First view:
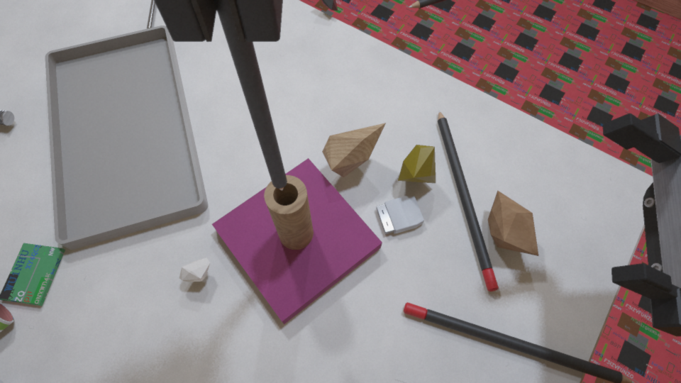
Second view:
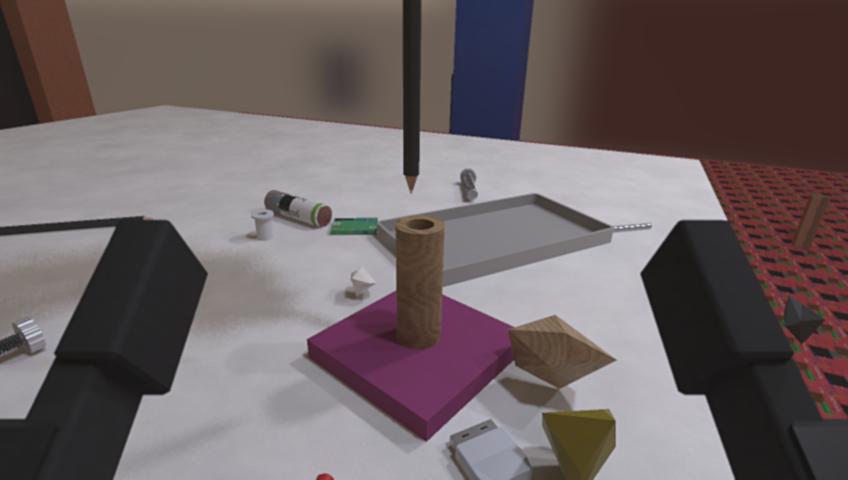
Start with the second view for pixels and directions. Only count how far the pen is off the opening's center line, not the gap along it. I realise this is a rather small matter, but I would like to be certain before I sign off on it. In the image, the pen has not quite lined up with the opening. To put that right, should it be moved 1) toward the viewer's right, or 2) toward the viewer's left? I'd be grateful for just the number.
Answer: 1

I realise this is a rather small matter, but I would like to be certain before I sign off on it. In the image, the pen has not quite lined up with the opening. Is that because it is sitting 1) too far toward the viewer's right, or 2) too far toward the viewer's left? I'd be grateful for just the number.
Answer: 2
